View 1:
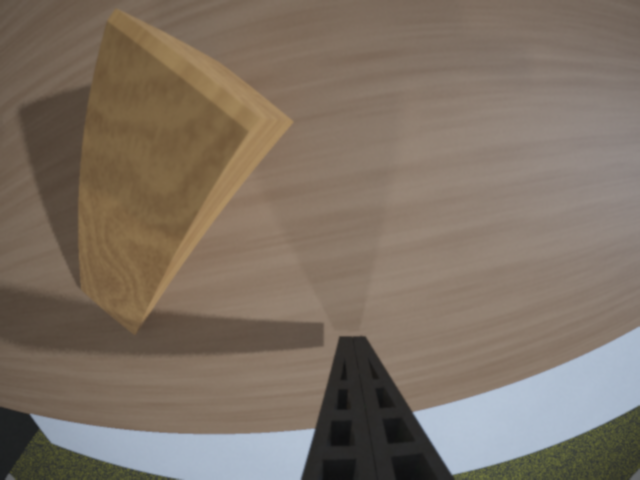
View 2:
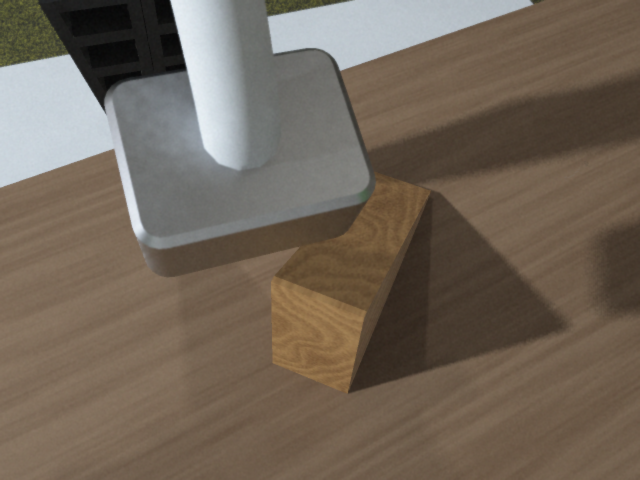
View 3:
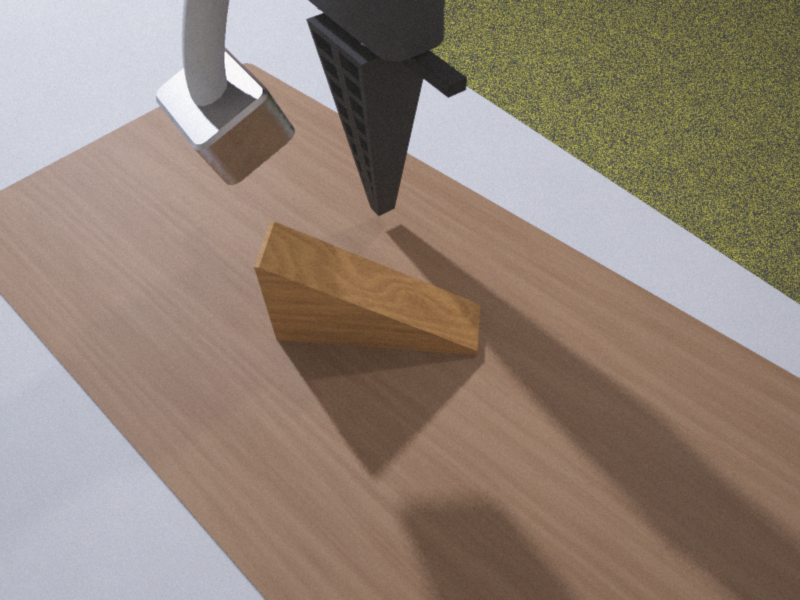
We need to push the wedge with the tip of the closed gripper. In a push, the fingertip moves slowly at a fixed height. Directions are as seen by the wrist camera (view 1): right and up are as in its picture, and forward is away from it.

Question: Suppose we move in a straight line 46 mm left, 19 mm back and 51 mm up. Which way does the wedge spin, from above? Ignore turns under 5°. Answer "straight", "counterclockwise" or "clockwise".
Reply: counterclockwise

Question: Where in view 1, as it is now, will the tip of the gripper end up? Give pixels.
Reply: [178, 167]

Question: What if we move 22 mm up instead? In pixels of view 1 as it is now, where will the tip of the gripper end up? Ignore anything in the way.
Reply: [352, 276]

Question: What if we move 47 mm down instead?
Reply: [347, 468]
